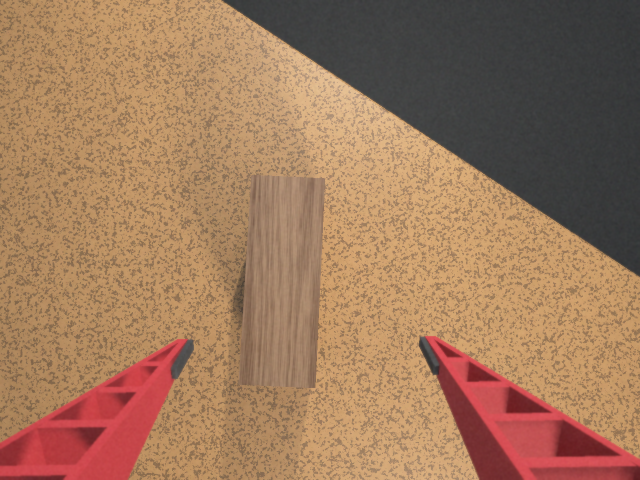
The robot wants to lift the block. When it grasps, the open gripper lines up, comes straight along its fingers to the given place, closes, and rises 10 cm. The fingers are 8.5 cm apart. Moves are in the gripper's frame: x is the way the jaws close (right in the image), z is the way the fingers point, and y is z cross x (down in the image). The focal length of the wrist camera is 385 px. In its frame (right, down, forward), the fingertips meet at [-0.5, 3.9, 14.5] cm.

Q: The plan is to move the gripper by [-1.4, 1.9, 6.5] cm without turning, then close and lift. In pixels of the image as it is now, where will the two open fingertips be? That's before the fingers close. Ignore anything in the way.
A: [207, 312] and [360, 310]

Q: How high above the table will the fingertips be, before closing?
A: 7.6 cm

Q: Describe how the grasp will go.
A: The fingers miss it, and close on air.

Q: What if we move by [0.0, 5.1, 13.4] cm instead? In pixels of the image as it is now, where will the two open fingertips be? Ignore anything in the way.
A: [254, 309] and [368, 307]

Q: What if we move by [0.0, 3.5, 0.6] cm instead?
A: [206, 410] and [409, 407]

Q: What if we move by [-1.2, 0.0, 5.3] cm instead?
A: [202, 288] and [369, 286]

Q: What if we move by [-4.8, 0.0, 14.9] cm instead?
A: [190, 239] and [304, 237]

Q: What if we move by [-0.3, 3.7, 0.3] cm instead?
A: [198, 418] and [404, 415]

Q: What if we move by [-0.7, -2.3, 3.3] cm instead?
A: [195, 258] and [386, 256]

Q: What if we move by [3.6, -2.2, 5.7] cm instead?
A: [295, 244] and [462, 242]

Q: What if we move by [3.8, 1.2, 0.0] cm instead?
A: [295, 370] and [514, 367]
